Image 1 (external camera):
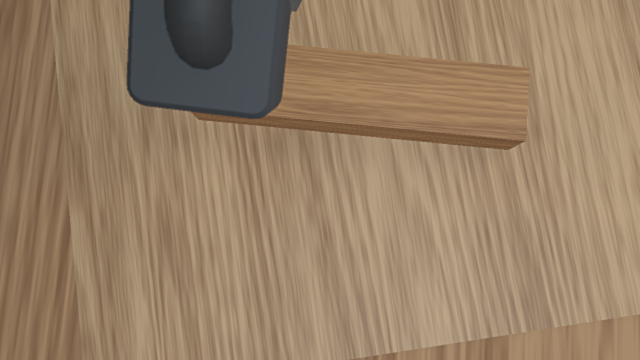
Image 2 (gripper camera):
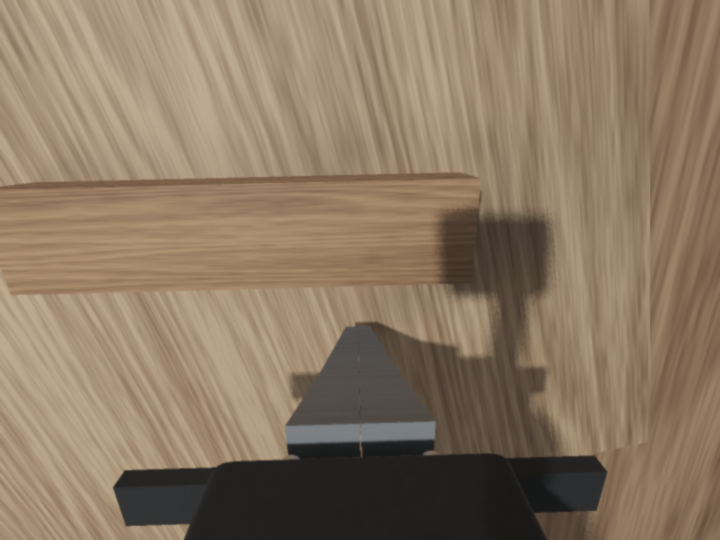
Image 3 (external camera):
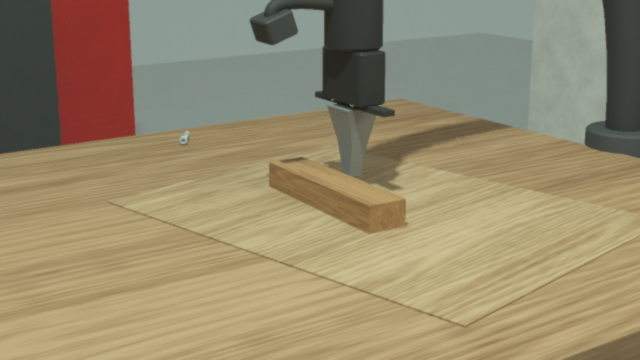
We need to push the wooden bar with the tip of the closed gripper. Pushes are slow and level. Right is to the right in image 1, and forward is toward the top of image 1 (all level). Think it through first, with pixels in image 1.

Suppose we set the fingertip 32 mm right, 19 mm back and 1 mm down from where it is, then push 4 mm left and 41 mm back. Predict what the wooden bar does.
Center of mass: (357, 94)
Path: (344, 31) to (337, 102)
Looking along the push, its line passes 11 mm right of the center of mass.
Pushing on the right turns it counterclockwise.
Answer: It slides, and turns counterclockwise by about 10° (seen from above).
